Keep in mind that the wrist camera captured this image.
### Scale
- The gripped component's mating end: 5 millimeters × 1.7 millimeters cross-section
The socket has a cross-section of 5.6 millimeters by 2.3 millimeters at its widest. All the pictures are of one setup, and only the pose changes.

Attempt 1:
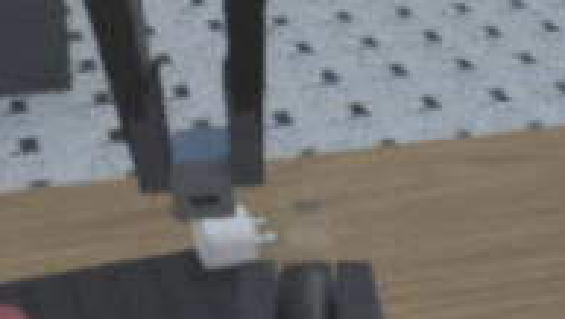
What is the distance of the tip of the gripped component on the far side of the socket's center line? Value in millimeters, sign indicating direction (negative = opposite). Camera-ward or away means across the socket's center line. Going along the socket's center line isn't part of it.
-1.6
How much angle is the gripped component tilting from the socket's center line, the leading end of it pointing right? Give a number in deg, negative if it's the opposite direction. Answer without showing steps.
+4
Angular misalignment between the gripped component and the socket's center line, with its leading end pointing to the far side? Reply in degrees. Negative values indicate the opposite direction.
-2
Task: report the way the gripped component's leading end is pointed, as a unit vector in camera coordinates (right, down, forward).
[0.01, -0.62, 0.79]

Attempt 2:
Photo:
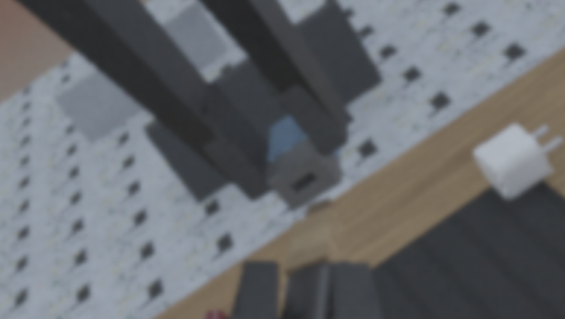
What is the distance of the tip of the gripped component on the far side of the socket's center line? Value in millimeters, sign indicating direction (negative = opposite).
-1.7
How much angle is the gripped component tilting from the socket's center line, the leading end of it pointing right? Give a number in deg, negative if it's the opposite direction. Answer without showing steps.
+3
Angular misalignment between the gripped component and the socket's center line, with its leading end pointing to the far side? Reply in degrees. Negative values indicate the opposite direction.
0
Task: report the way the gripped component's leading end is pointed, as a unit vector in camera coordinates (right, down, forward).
[0.08, -0.61, 0.79]

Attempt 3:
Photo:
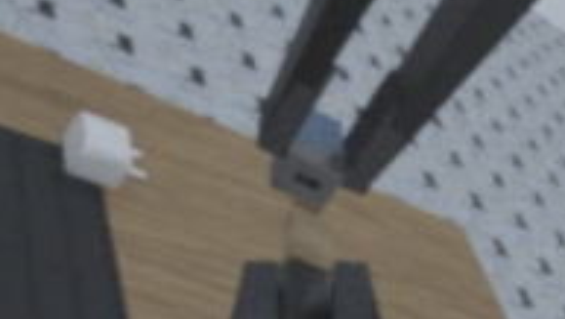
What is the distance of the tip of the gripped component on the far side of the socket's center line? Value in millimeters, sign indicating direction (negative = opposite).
-0.3
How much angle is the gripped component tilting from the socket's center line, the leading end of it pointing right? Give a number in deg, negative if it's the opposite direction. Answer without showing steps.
0
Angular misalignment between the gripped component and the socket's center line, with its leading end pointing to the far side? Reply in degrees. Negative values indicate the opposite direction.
0
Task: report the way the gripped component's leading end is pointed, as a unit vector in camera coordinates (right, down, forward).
[0.01, -0.62, 0.79]

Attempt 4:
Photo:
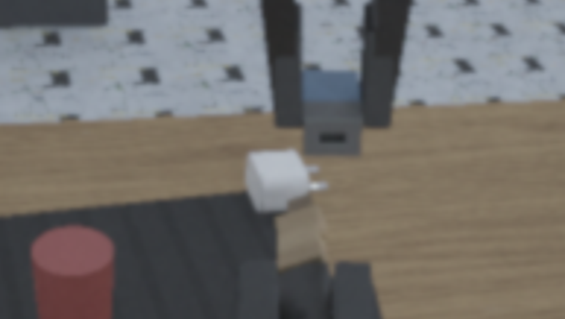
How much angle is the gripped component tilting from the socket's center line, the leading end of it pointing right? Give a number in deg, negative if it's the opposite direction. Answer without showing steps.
-1
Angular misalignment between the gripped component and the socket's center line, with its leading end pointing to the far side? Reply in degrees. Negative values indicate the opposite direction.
-1
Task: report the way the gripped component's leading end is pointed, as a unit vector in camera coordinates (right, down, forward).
[-0.03, -0.64, 0.77]
